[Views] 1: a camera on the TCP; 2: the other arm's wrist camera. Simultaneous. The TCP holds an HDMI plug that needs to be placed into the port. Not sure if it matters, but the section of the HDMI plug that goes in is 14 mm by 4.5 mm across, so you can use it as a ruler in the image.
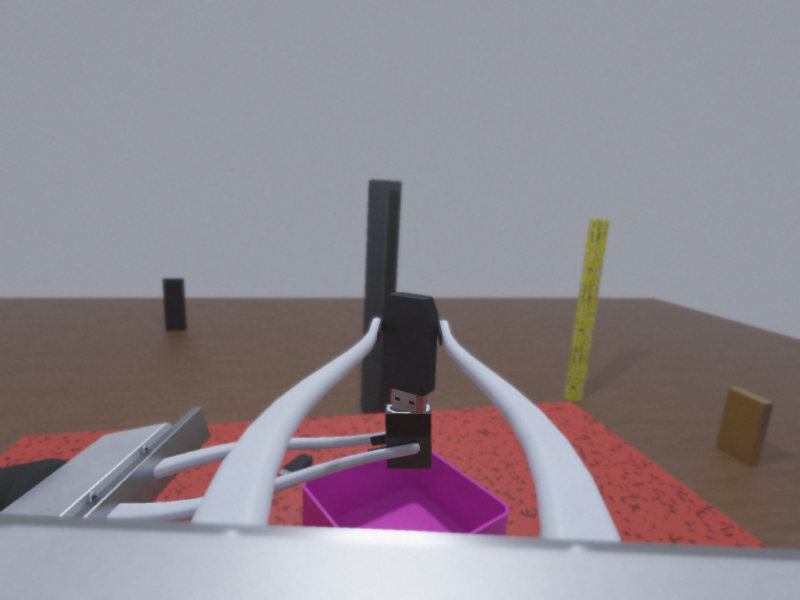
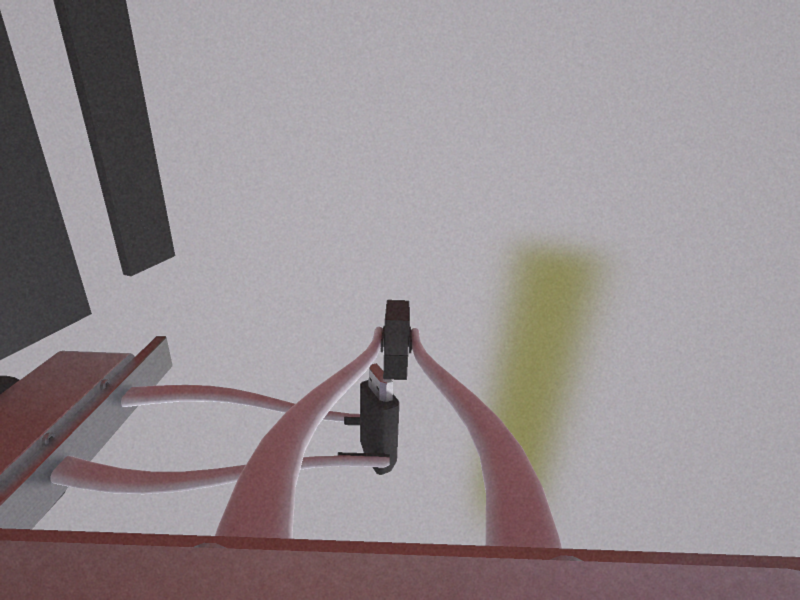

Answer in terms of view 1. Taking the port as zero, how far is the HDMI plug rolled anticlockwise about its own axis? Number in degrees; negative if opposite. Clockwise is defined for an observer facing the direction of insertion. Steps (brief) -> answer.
Across its tip, its midline runs from (391, 404) to (423, 413)
Matched to the port, that would run from (389, 408) to (425, 409)
So it's rolled about 29° clockwise
Final answer: -29

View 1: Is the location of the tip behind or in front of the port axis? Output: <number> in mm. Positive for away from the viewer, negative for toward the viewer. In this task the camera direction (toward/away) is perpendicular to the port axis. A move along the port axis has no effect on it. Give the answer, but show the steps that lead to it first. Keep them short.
View 1: tip at (407, 409), port at (408, 408)
View 2: tip at (379, 373), port at (395, 366)
Let g be the gap along the axis, d the offset away from view 1's camera, and s the offset to the right in view 1
s ≈ -0.4 mm
In view 1 it looks -0.1 mm out along the axis: 0.9 g + 0.44 d = -0.1
In view 2 it looks -6.1 mm across the axis (right is positive): 1.0 d + 0.02 s = -6.1
Solving: g = 2.9 mm, d = -6.1 mm
Final answer: -6.1
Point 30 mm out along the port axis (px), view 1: (407, 336)
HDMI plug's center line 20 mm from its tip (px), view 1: (408, 359)
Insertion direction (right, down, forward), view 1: [0.02, 0.98, 0.21]
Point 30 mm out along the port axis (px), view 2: (393, 430)
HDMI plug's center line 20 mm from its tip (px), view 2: (378, 414)
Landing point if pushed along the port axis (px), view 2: (379, 366)
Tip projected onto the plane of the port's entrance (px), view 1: (407, 416)
